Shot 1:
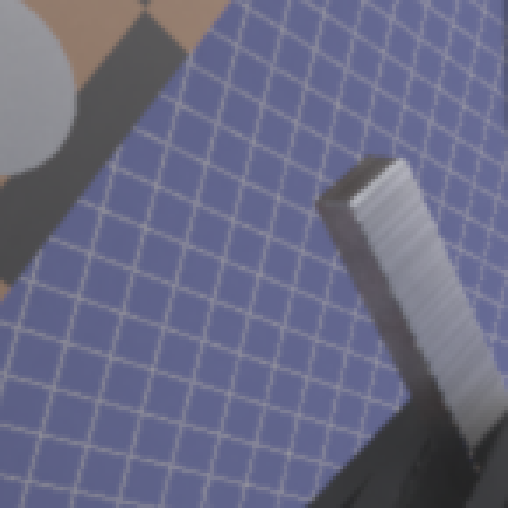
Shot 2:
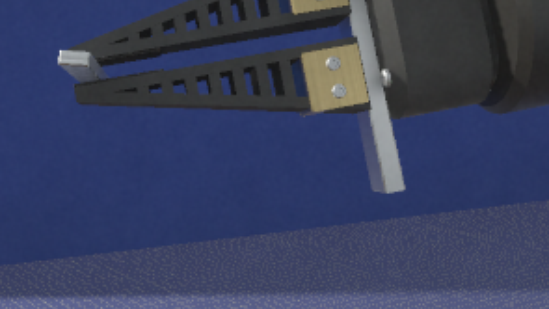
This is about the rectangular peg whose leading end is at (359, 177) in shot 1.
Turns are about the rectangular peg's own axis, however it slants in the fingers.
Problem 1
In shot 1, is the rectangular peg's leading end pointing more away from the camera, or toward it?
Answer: Toward

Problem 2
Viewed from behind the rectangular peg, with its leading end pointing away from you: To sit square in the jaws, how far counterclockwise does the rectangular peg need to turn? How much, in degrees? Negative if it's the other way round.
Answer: -14

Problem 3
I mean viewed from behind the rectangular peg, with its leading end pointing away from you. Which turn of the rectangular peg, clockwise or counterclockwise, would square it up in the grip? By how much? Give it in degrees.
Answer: 14° clockwise

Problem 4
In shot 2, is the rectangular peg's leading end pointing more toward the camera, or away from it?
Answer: Toward

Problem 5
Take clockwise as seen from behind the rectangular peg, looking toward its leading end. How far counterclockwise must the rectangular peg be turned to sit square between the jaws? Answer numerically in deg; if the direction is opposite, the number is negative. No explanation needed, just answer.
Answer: -14

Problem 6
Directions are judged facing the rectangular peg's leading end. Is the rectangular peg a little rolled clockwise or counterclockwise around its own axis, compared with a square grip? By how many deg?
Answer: 14° clockwise
